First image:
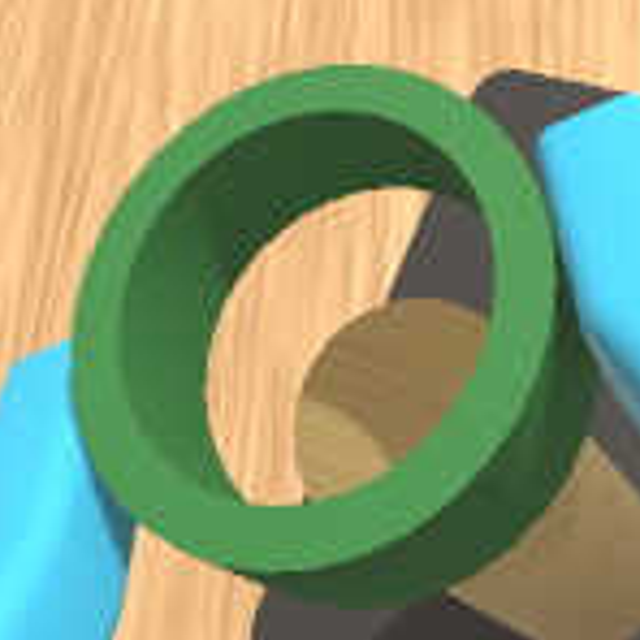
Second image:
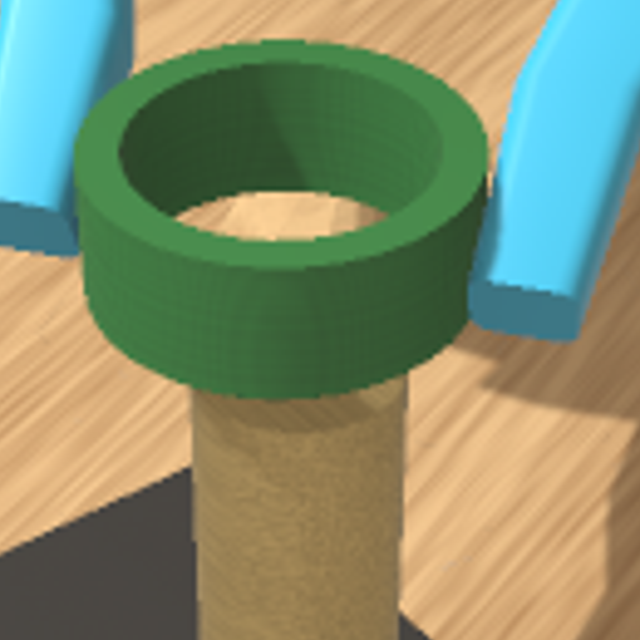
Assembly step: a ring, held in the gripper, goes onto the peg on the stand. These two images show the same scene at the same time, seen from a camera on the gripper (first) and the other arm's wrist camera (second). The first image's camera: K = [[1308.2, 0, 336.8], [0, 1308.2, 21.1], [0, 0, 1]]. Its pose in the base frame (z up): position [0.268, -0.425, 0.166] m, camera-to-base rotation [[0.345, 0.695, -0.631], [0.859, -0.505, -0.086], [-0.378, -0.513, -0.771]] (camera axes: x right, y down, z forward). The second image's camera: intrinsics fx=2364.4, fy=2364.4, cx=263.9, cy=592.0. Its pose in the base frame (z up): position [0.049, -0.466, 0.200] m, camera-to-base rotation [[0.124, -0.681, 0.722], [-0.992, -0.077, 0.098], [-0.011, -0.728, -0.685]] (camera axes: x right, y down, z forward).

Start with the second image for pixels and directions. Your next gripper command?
It's lined up and straight, so guide it straight on.
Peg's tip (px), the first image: [407, 418]
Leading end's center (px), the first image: [369, 356]
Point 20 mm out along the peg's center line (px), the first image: [312, 339]
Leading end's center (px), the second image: [282, 278]
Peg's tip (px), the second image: [298, 362]
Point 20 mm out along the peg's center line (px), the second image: [298, 182]
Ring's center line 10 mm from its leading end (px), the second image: [281, 185]
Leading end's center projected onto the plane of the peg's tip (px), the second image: [283, 370]
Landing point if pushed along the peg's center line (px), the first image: [415, 396]
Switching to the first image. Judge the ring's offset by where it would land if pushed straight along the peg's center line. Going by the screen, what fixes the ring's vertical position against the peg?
Bring it lower
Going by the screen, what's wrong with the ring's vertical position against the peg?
It's high
